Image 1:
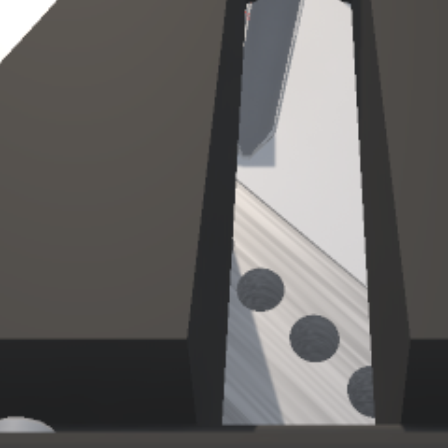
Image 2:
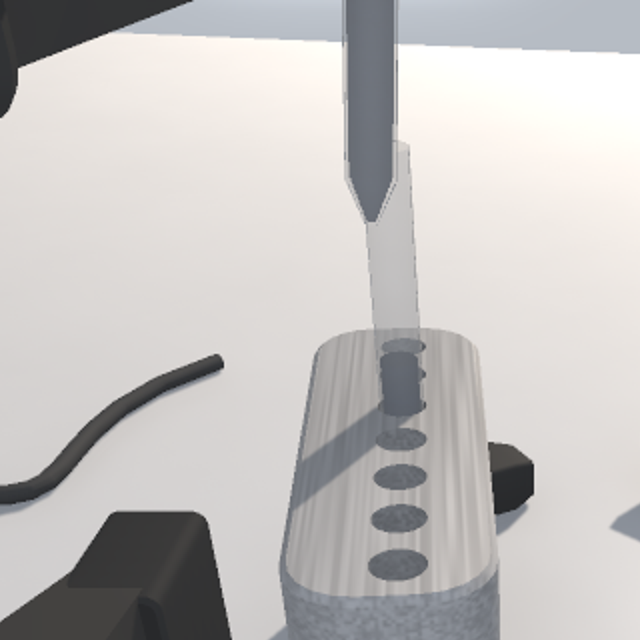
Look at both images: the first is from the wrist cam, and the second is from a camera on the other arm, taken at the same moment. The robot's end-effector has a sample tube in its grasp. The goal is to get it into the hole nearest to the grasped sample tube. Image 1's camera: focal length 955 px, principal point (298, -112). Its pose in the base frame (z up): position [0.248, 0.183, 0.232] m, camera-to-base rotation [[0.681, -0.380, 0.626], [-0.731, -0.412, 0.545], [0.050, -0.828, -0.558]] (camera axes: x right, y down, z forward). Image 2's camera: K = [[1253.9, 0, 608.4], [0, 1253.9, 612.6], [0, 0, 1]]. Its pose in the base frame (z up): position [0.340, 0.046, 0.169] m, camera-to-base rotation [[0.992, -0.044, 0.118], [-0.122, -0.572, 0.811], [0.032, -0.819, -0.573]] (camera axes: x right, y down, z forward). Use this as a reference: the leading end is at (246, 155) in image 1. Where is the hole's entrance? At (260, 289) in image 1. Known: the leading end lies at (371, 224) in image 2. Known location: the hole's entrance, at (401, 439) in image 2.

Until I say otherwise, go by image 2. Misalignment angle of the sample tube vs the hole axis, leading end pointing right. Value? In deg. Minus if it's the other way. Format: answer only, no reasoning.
-4

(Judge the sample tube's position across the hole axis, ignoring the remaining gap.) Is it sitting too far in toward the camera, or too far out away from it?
Too far out away from it

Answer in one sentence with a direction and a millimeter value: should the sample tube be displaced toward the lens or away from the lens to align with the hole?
It should be displaced 2.7 mm toward the lens.

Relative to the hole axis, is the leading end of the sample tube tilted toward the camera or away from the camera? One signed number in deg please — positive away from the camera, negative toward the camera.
5

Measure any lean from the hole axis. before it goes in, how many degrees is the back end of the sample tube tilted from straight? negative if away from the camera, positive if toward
+5°

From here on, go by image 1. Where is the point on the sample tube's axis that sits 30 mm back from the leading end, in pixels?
(270, 28)

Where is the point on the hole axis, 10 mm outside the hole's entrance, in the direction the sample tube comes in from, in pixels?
(262, 258)

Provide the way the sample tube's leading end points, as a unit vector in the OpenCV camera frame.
[-0.16, 0.82, 0.55]

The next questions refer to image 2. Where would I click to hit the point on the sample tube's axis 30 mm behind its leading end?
(370, 37)

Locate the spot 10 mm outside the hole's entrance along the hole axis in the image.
(397, 390)

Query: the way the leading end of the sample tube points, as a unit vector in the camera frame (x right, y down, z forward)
[-0.11, 0.77, 0.63]

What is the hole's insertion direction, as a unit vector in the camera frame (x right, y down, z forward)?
[-0.03, 0.82, 0.57]

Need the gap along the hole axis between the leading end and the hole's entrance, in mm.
39.5 mm

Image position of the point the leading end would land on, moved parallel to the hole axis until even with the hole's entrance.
(387, 433)

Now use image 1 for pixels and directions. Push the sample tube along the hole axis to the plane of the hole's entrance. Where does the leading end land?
(242, 289)

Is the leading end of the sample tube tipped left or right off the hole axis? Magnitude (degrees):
Left, 6 degrees

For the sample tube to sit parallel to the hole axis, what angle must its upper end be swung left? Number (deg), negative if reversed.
6
